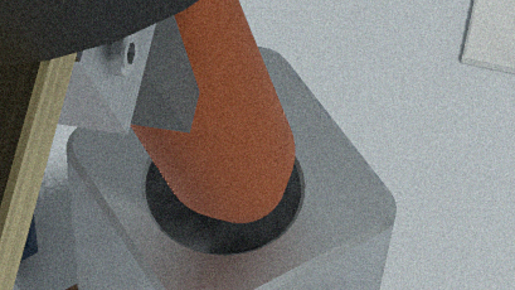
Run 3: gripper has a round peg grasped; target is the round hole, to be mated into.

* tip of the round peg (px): [242, 181]
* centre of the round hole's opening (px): [223, 185]
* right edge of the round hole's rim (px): [301, 189]
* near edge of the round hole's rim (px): [218, 251]
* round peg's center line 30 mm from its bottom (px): [202, 104]
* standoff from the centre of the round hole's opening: 2.2 mm
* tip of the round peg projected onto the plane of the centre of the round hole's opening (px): [242, 189]
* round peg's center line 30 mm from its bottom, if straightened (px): [251, 56]
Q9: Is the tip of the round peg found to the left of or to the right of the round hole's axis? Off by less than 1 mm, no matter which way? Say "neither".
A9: right
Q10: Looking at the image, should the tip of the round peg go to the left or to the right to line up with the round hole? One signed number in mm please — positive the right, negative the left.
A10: -2.9
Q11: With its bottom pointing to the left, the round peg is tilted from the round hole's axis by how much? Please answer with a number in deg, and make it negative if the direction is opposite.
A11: -11.6
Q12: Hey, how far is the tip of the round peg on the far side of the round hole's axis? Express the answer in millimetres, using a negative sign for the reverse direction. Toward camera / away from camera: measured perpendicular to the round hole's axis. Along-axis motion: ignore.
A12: -0.6
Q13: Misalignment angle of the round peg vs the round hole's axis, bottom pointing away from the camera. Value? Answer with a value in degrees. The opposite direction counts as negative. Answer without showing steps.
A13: +14.3
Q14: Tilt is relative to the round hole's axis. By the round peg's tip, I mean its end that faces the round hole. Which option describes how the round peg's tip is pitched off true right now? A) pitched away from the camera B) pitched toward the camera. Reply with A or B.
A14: A
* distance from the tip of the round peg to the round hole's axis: 2.9 mm
